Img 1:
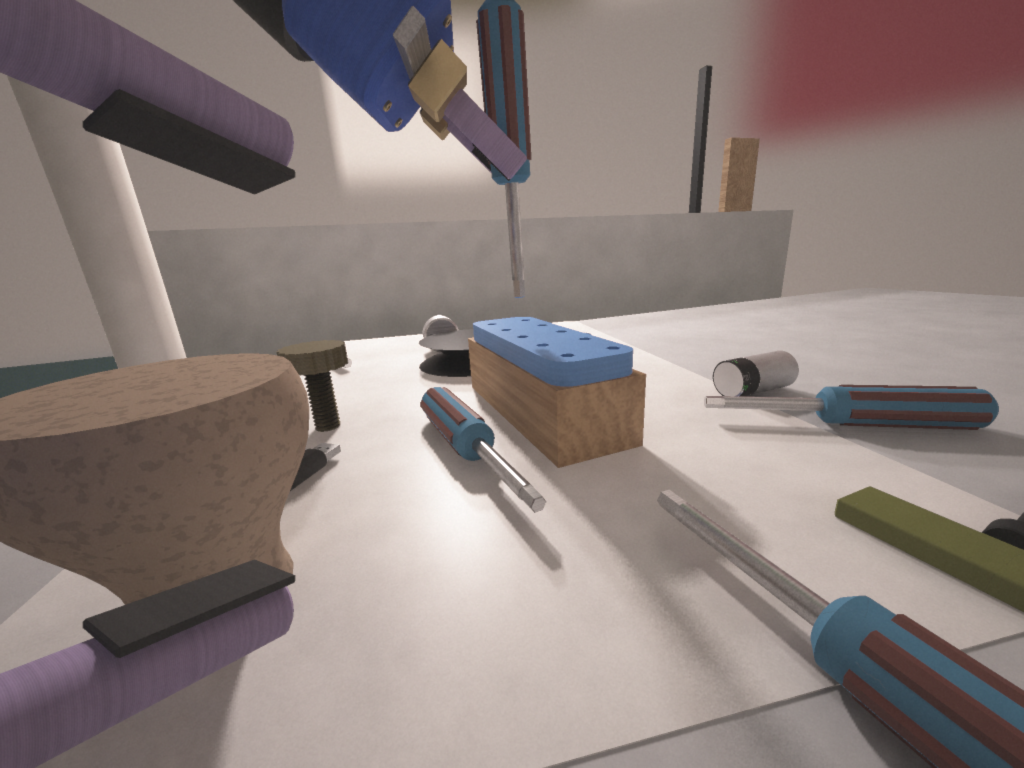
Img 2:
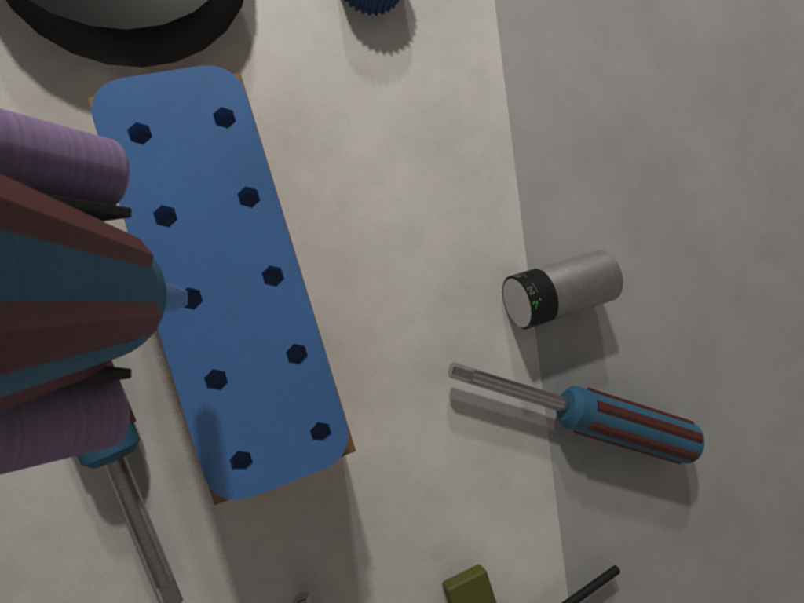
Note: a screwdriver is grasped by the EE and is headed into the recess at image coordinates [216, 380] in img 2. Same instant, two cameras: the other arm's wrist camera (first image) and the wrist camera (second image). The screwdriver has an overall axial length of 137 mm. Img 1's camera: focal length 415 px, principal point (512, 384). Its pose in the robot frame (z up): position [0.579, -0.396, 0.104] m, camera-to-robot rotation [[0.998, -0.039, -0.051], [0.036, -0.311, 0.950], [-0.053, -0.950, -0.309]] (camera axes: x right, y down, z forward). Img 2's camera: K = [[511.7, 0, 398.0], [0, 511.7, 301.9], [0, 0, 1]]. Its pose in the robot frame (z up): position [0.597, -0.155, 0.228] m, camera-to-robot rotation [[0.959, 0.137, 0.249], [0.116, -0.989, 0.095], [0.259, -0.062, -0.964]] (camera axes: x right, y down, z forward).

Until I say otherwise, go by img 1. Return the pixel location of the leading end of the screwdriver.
(519, 296)
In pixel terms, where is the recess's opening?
(542, 345)
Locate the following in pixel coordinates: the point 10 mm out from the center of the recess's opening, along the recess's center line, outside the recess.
(542, 327)
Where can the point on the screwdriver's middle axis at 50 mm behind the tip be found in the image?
(513, 204)
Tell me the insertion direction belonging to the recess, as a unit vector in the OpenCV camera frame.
[0.05, 0.95, 0.31]
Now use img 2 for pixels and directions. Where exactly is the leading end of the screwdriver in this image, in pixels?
(175, 298)
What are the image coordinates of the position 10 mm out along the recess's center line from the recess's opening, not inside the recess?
(213, 383)
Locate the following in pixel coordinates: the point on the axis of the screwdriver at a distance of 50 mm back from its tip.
(121, 296)
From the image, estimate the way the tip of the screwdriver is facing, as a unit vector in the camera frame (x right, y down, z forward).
[-0.23, 0.00, 0.97]
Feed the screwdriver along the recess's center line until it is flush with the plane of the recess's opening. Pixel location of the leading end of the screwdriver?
(187, 303)
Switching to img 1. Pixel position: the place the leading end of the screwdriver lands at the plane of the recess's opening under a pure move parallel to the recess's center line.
(521, 337)
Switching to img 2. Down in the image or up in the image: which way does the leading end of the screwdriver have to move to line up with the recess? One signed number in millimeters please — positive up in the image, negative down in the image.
-24.7
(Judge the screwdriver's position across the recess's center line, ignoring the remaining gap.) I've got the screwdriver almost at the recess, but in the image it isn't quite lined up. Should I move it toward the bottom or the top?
bottom
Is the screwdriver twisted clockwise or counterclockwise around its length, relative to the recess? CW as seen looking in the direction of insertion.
clockwise
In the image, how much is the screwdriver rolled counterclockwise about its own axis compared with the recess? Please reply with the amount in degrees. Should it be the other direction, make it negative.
-16.5
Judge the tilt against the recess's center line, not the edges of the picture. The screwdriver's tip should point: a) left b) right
a
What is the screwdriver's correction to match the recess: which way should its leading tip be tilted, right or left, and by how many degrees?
Left, 1.8 degrees
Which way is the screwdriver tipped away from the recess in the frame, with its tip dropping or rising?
rising
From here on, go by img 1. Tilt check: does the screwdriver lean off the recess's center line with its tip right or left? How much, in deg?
right, 1.3 deg
